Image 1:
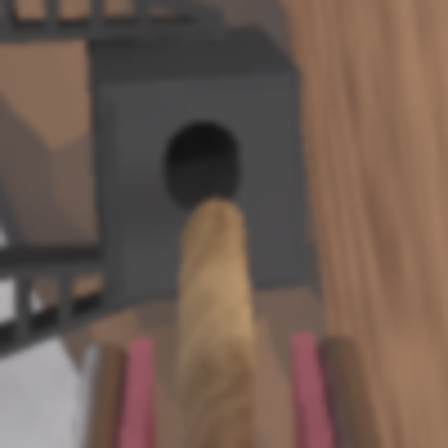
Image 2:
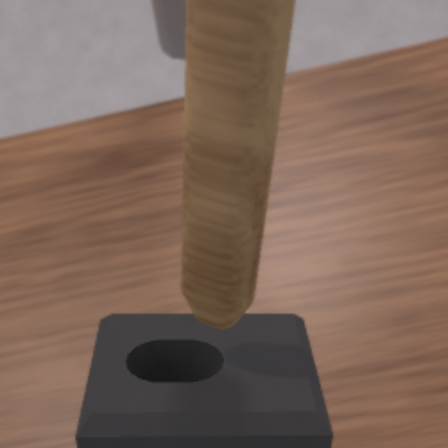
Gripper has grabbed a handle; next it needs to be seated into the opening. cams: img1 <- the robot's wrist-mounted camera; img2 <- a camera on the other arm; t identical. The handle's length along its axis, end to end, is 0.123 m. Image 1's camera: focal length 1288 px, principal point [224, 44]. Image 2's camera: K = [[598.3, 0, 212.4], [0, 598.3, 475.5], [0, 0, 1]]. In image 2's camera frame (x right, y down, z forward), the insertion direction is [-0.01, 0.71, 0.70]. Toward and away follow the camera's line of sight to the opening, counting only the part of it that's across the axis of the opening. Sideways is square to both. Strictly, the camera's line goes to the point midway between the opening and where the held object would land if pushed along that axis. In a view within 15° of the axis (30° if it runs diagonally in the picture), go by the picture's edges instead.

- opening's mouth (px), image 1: [202, 167]
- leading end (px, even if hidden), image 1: [211, 221]
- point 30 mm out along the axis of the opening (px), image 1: [237, 242]
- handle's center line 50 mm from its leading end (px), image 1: [217, 414]
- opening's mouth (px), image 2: [174, 360]
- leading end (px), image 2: [215, 316]
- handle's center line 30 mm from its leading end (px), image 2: [235, 65]
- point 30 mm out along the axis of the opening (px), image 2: [165, 129]
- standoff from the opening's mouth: 7.0 mm
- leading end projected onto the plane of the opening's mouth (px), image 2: [214, 359]
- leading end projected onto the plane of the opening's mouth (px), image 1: [204, 205]
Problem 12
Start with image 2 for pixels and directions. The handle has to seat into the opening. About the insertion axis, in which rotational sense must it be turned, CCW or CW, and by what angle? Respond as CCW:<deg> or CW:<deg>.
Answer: CCW:28
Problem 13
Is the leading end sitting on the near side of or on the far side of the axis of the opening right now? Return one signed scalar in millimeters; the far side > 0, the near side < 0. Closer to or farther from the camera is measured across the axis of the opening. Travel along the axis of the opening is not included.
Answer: 0.0
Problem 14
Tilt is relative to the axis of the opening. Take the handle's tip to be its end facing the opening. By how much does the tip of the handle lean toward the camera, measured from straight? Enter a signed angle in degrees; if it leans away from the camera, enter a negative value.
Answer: -8°
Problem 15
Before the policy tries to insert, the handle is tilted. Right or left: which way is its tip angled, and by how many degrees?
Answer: Left, 3 degrees
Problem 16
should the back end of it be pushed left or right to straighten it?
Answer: left
